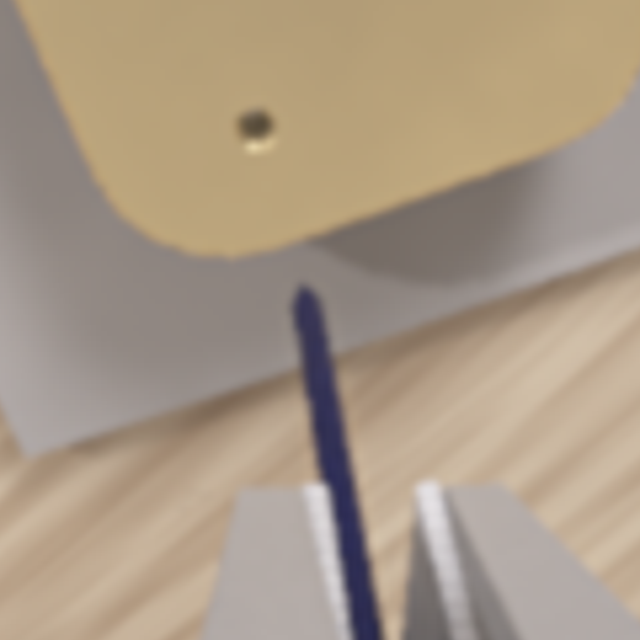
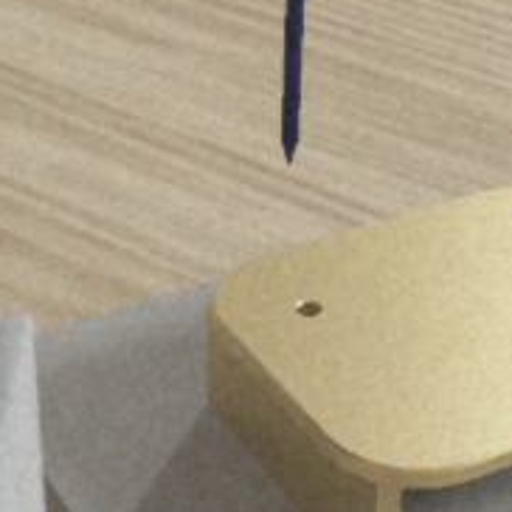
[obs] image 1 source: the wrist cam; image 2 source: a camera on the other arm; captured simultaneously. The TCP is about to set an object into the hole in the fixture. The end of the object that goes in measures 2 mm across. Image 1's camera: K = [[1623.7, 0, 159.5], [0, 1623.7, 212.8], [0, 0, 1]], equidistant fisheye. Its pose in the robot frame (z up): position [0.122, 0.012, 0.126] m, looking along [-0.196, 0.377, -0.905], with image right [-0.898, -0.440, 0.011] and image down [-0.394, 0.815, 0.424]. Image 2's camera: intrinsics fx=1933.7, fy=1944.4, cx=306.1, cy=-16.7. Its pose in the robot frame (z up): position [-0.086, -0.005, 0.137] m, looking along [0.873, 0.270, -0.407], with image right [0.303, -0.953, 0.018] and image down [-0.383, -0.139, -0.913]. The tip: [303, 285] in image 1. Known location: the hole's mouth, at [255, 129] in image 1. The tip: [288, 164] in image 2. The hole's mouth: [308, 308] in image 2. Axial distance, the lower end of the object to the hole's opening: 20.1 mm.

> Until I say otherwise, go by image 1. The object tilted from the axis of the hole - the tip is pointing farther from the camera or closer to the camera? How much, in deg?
1 degree farther
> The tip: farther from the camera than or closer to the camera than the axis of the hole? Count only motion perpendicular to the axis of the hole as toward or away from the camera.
farther
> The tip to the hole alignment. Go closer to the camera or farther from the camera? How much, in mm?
3.2 mm closer
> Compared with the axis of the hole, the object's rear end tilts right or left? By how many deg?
0 degrees
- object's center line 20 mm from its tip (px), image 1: [331, 448]
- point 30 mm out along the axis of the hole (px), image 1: [288, 320]
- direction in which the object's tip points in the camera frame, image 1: [0.00, -0.41, 0.91]
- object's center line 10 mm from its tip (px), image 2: [291, 82]
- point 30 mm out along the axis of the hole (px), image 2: [313, 74]
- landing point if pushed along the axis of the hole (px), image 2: [286, 319]
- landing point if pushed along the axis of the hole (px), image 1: [279, 163]
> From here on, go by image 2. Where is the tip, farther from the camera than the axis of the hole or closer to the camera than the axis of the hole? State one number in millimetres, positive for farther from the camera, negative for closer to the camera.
-2.3
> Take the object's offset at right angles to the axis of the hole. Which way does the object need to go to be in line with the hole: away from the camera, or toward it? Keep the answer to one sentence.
It needs to go away from the camera.
